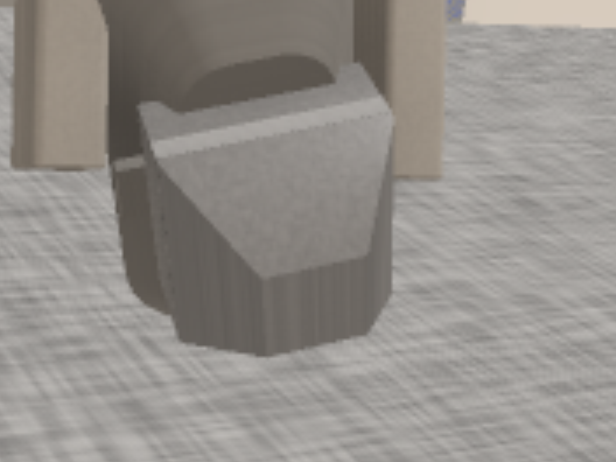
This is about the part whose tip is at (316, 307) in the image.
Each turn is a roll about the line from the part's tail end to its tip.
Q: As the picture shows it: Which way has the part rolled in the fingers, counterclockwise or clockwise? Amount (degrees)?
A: Counterclockwise, 16 degrees
